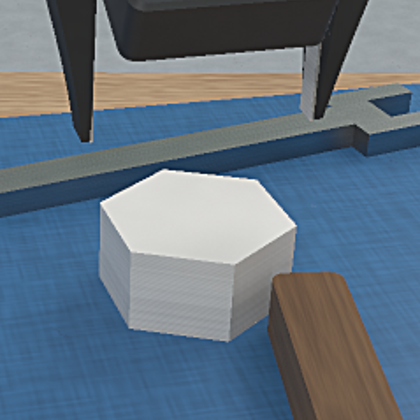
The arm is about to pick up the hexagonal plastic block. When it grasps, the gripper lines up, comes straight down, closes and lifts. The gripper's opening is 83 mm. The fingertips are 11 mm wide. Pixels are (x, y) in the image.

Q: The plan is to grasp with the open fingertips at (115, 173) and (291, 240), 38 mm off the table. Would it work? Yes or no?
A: No
